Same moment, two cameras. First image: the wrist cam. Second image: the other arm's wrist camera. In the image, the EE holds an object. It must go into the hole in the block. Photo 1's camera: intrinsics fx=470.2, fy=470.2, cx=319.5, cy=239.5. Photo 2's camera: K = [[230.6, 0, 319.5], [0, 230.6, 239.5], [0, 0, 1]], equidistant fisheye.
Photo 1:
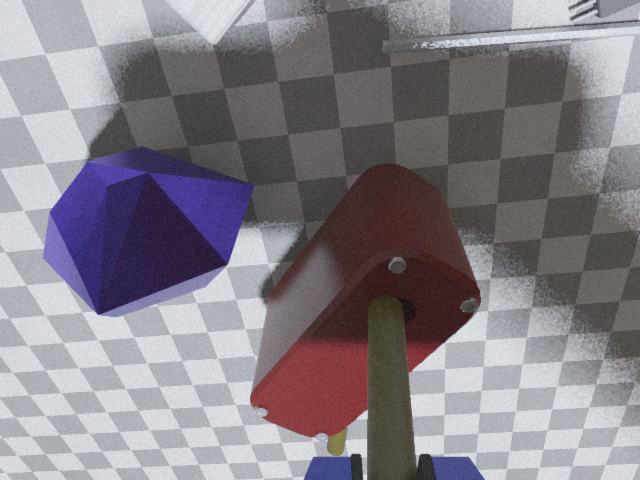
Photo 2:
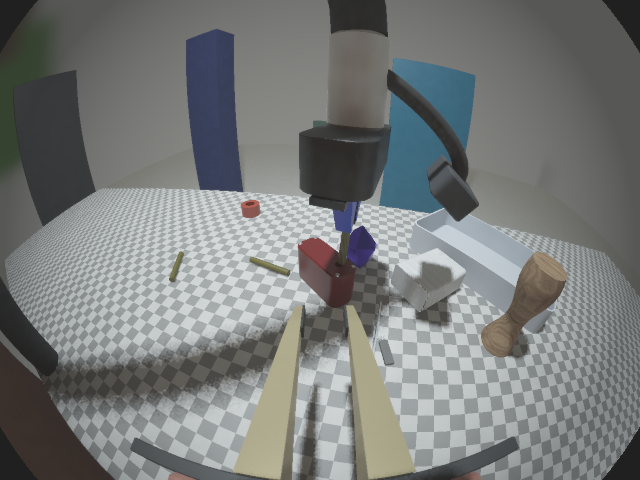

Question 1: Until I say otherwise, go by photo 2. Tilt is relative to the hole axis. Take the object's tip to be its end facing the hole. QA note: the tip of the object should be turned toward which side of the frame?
Right
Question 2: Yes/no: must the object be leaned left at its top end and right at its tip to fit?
yes
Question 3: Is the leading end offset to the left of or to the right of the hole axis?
right
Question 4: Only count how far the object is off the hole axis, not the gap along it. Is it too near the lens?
No
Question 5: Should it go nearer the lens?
Yes
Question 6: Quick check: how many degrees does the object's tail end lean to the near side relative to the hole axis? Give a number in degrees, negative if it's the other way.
-3
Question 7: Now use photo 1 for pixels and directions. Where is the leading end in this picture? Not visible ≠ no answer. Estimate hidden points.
(385, 307)
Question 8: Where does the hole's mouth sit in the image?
(398, 312)
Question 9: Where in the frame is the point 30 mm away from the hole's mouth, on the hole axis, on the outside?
(414, 421)
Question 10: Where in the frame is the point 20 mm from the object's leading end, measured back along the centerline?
(387, 371)
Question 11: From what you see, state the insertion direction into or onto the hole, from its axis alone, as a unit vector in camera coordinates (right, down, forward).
[0.04, -0.57, 0.82]
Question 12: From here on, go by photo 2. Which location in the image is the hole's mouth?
(338, 264)
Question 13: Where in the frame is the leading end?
(341, 262)
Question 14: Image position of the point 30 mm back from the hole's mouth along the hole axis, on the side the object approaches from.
(341, 239)
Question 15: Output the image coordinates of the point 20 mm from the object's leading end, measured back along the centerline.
(344, 246)
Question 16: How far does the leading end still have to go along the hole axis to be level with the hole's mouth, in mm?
0.4 mm
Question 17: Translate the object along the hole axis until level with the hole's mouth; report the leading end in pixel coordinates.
(341, 262)
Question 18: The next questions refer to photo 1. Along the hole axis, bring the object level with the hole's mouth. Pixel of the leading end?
(385, 306)
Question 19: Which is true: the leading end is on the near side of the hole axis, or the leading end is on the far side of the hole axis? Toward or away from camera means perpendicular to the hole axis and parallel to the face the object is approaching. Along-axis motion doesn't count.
near side
